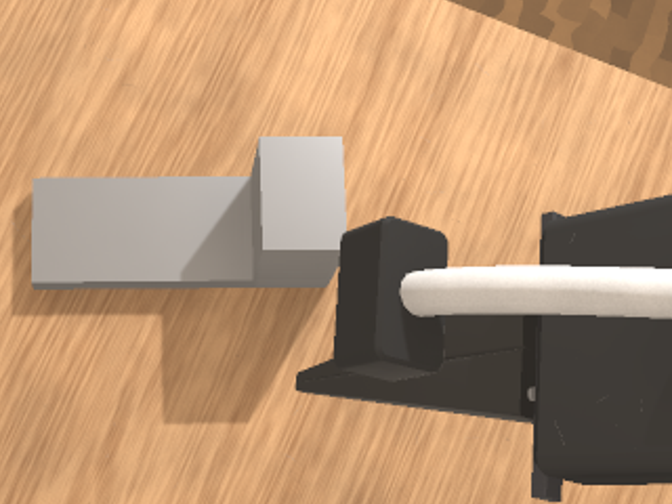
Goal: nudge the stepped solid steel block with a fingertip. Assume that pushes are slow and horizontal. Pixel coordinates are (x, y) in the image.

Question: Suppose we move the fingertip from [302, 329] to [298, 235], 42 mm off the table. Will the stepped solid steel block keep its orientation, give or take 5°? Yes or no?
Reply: No
